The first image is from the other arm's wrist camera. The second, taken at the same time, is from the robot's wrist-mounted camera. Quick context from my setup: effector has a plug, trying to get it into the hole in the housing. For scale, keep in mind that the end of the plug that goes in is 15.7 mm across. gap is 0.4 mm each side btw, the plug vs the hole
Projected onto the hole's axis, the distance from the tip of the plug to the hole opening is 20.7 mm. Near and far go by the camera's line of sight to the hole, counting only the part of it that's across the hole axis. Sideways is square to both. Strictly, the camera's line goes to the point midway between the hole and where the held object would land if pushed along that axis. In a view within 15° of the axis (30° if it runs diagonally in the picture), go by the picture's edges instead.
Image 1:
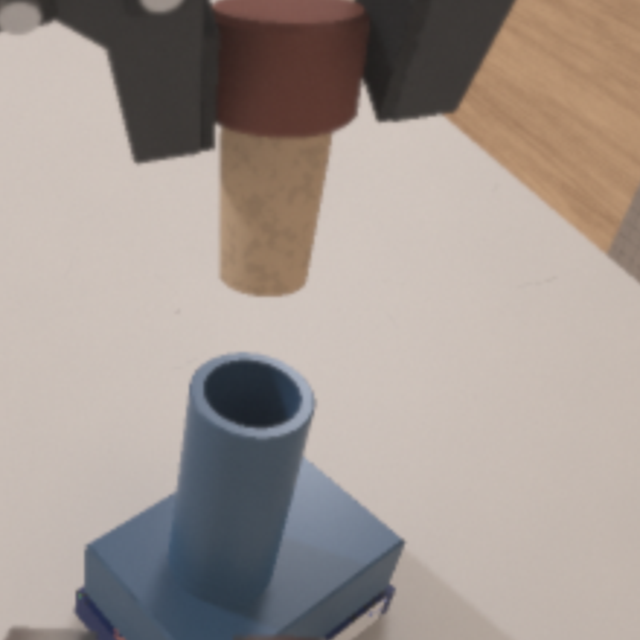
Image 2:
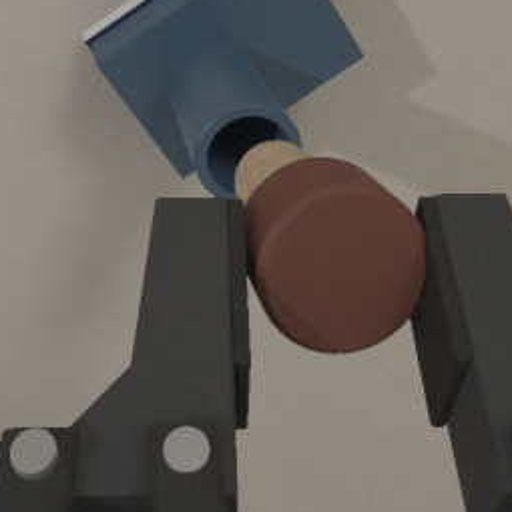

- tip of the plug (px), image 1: (262, 276)
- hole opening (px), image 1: (252, 392)
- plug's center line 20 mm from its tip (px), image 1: (273, 154)
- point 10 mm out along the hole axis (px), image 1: (260, 347)
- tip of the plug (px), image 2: (274, 180)
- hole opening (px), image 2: (249, 156)
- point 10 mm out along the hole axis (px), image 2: (261, 178)
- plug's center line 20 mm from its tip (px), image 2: (304, 218)
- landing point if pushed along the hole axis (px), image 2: (248, 132)
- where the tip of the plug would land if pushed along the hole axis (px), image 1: (245, 373)
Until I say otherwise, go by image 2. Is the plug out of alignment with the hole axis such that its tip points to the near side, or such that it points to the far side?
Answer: far side
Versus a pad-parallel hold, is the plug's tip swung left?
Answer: yes
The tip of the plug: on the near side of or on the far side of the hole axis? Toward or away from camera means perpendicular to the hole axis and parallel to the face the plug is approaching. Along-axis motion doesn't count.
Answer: near side
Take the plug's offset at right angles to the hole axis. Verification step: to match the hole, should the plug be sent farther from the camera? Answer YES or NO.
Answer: YES
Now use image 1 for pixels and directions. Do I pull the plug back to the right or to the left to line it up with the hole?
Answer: right
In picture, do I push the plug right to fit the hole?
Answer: Yes
